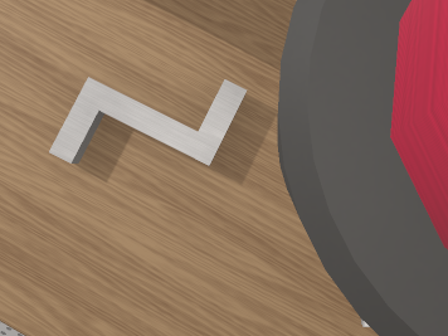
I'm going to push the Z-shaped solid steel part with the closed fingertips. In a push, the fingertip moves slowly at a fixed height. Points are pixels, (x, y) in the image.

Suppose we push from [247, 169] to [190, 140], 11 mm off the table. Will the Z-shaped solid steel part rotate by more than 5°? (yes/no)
no
